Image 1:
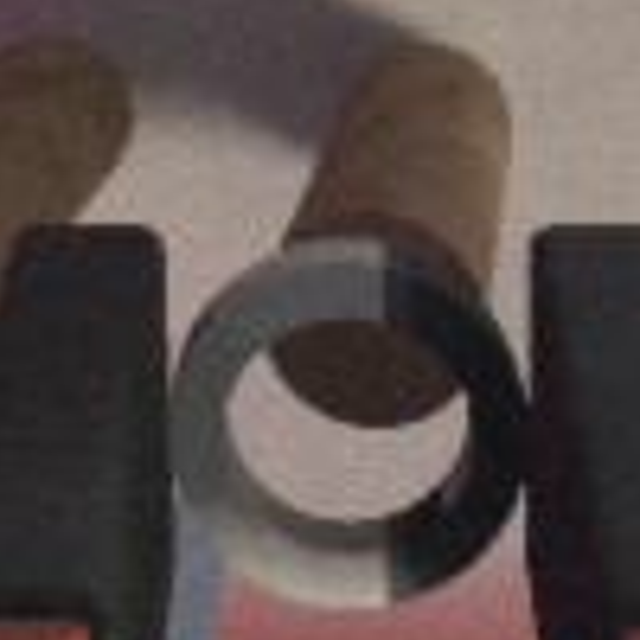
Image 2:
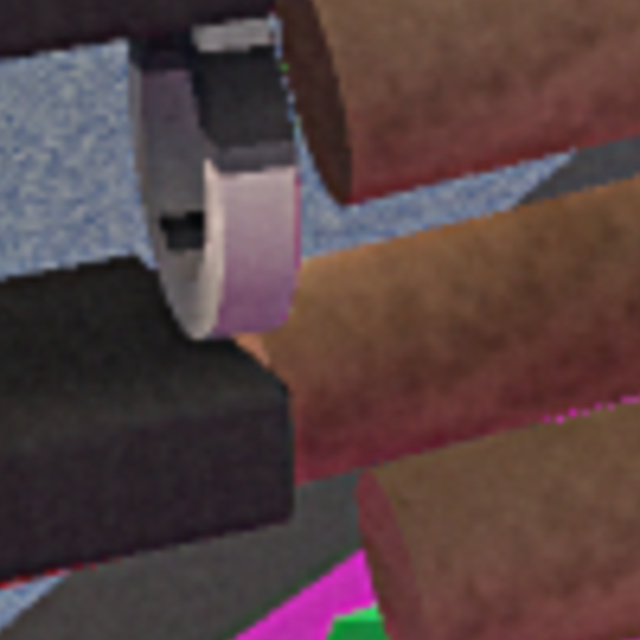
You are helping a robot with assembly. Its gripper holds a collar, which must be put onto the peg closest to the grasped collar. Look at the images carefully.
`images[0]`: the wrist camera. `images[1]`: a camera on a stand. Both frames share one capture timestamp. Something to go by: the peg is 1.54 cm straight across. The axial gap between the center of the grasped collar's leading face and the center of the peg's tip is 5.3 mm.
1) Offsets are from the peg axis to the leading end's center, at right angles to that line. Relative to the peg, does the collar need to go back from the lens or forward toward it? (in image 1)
Forward toward the lens, 4.0 mm.
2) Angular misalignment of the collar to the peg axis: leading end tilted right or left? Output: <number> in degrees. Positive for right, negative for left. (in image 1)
-7
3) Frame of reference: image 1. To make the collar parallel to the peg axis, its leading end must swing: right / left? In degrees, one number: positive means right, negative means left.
+7
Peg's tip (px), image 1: [370, 320]
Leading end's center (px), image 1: [347, 406]
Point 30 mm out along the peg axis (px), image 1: [312, 522]
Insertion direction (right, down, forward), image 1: [0.19, -0.12, 0.97]
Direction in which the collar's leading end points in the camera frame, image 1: [0.07, -0.13, 0.99]
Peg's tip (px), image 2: [313, 86]
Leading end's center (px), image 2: [250, 142]
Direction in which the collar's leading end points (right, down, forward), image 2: [0.94, -0.15, 0.31]
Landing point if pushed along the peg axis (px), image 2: [333, 122]
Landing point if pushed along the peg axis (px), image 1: [356, 375]
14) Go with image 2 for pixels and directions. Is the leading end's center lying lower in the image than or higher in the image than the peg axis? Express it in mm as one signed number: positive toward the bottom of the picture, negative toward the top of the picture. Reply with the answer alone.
+2.4
